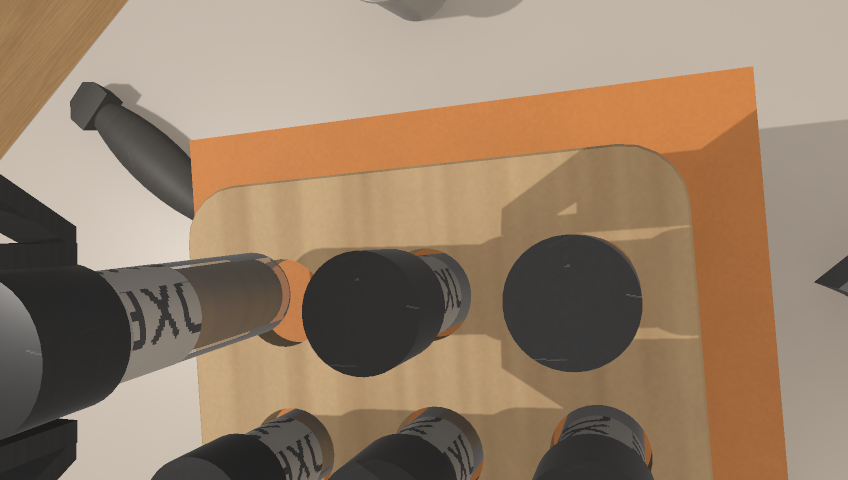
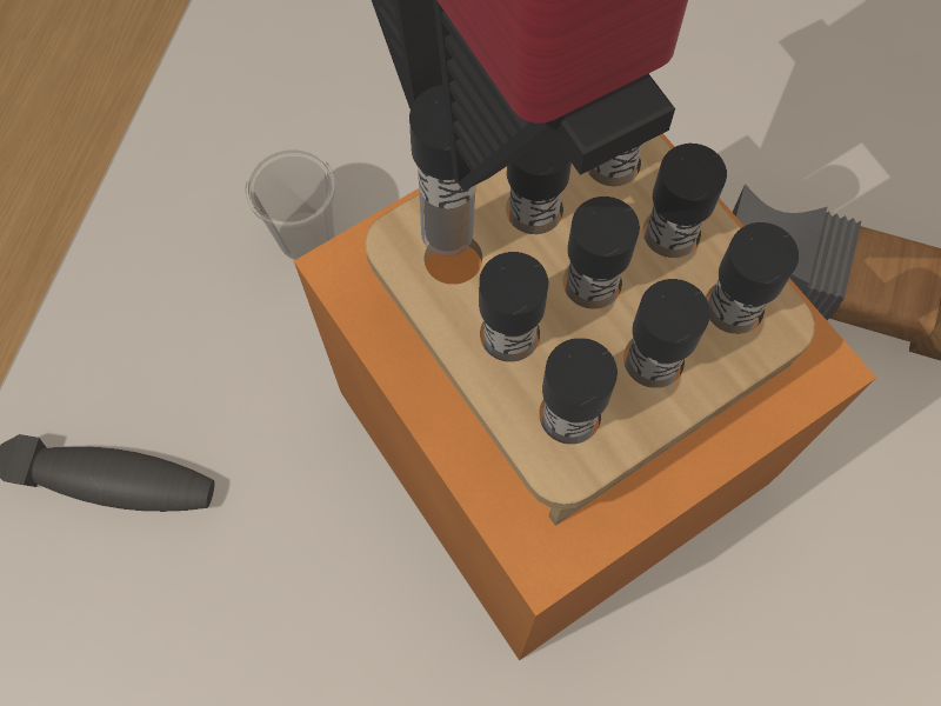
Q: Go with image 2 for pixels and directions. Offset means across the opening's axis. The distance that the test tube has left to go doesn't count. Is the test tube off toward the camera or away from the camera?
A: away from the camera
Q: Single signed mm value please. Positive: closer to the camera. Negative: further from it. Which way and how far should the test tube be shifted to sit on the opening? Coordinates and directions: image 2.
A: 2
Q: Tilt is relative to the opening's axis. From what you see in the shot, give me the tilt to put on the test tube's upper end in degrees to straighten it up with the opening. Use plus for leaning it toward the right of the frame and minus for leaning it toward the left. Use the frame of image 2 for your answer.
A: -2°
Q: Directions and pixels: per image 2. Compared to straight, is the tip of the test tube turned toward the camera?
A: No
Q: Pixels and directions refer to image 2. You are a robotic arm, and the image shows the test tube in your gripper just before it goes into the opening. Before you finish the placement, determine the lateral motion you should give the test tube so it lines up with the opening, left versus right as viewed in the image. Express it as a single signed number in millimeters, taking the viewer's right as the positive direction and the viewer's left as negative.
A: +1 mm
